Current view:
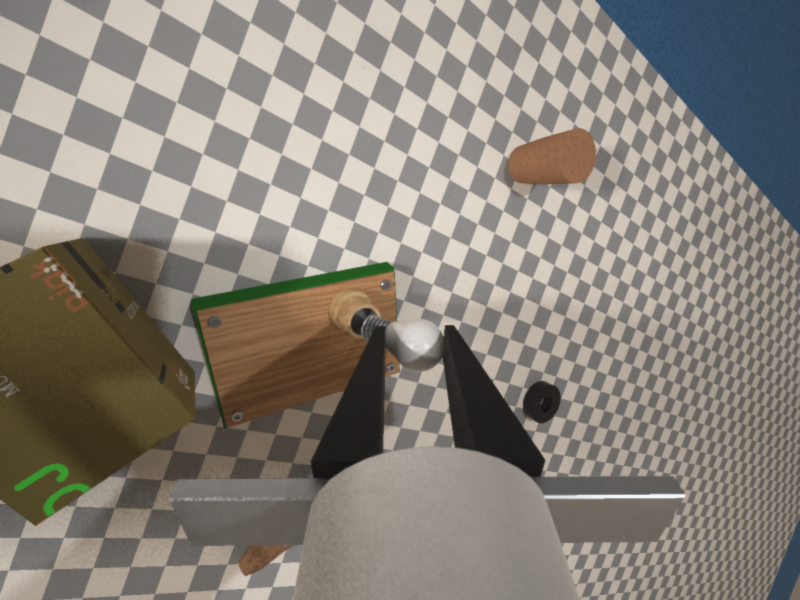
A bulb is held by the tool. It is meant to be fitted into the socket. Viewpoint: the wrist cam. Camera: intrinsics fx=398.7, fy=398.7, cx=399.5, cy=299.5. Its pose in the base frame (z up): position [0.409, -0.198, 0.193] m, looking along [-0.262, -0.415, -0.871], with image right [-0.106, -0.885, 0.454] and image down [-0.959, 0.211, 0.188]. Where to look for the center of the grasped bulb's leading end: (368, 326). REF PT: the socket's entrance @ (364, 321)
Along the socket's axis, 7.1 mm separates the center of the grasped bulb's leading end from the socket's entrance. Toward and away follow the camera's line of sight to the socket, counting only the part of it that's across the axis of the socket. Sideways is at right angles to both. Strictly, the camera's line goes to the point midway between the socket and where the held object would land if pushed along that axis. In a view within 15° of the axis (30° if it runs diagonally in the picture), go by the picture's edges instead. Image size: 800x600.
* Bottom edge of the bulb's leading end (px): (362, 338)
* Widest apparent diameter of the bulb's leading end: 26 px
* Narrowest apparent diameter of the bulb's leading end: 13 px
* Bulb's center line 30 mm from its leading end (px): (428, 348)
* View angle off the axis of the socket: 32°
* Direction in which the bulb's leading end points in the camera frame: [-0.85, -0.27, 0.45]
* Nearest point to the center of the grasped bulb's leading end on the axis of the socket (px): (370, 327)
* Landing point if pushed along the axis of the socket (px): (362, 321)
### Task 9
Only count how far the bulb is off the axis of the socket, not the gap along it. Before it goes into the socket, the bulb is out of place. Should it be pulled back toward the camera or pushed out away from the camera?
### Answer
Pushed out
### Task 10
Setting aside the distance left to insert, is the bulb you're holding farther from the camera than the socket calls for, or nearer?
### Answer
Nearer
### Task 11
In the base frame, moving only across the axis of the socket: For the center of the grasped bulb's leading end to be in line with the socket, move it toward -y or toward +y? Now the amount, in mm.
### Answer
-y, 1.0 mm
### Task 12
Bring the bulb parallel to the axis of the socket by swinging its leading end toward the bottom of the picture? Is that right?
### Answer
No
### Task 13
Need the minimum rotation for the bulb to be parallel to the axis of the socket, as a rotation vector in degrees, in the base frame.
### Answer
[-30, 7, -4]
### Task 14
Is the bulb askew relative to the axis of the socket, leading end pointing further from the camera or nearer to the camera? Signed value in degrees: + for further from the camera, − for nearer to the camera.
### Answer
-25
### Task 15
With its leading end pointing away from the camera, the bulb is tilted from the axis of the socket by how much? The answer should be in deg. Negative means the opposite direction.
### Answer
-25
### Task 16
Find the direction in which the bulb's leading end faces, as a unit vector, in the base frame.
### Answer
[0.23, 0.51, -0.83]
